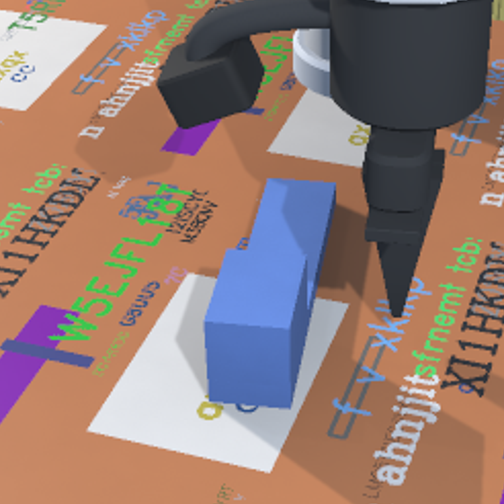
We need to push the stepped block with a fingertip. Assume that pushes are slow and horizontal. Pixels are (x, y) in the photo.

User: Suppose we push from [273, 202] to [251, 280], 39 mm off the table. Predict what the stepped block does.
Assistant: It slides along with almost no turn.
